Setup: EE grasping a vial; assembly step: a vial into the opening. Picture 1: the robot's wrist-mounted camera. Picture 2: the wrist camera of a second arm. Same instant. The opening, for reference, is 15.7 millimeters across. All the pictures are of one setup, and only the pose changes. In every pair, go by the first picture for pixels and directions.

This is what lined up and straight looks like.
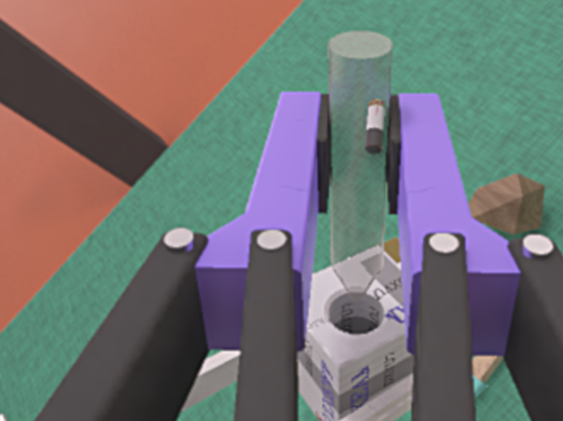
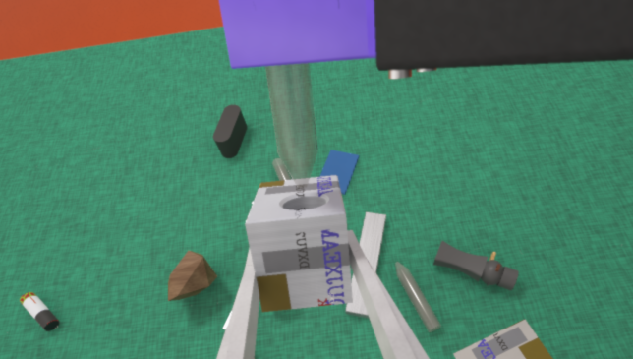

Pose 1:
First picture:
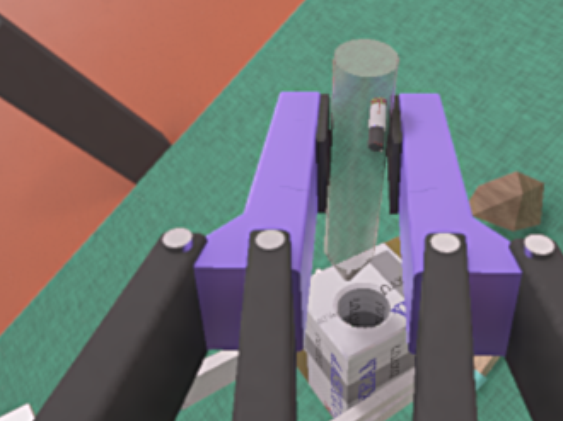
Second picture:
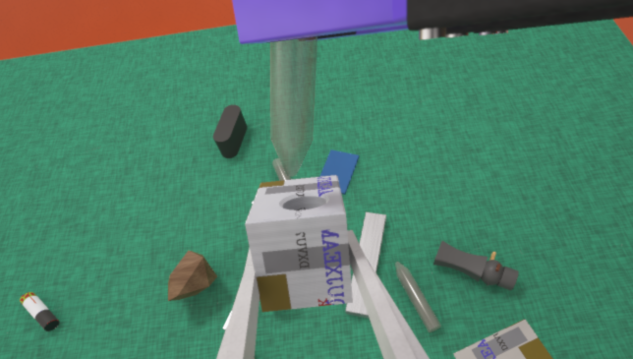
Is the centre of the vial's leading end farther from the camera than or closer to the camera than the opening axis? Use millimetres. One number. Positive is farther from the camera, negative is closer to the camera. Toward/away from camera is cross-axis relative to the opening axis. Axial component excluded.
0.4
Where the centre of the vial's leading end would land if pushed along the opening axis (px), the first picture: [347, 303]
